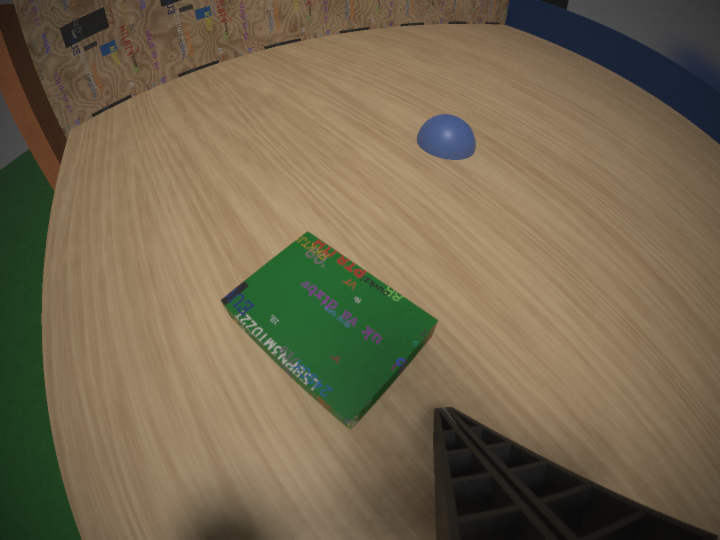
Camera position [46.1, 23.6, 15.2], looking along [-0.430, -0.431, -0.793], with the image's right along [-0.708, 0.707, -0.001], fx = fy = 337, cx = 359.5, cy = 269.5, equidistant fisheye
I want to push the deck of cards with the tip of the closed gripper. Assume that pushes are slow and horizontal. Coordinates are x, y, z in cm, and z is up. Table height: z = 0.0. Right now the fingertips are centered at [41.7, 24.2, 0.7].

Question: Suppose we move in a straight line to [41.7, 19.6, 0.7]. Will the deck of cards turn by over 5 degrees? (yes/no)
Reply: no

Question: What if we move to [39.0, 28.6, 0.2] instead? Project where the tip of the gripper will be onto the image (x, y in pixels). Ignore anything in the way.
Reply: [543, 438]

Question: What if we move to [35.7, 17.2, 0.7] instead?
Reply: [411, 259]

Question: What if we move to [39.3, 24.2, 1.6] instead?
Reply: [479, 380]

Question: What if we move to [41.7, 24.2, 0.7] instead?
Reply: [442, 424]

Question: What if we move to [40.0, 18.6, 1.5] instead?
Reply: [376, 315]
